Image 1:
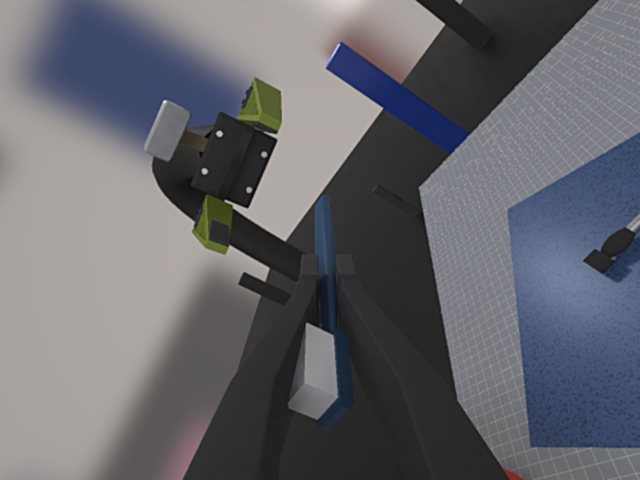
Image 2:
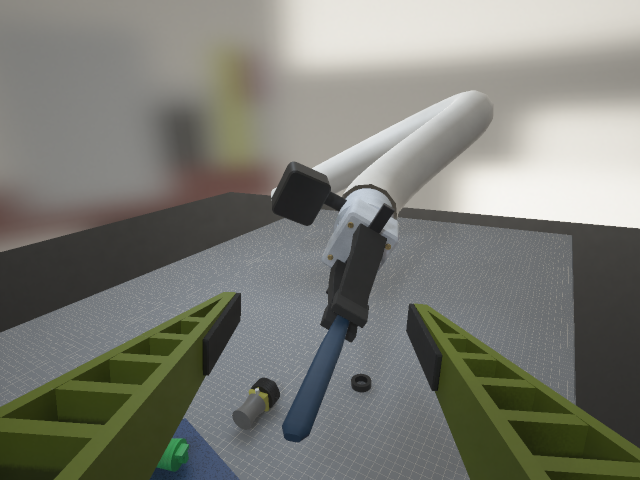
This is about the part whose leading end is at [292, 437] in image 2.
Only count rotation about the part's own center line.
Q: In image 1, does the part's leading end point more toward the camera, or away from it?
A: Away

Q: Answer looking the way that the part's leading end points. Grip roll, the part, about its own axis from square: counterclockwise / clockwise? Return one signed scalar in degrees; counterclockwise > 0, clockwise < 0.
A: -32

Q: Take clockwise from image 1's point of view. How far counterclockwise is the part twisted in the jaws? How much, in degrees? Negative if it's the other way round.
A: -32

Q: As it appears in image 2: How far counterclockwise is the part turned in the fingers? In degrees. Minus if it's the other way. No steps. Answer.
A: 32
